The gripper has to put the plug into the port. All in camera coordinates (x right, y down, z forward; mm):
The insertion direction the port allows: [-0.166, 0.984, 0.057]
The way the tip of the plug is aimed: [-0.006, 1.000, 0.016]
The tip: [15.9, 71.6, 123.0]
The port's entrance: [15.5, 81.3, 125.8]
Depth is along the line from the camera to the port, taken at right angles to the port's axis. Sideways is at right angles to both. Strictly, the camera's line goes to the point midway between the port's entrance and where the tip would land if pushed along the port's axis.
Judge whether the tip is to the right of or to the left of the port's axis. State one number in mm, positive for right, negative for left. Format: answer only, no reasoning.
-1

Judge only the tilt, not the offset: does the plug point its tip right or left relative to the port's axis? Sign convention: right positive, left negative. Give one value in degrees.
10

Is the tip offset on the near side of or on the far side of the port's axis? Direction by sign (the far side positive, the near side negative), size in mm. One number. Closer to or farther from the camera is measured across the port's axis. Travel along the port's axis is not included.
-3

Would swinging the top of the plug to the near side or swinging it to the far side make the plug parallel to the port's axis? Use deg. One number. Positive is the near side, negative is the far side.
0
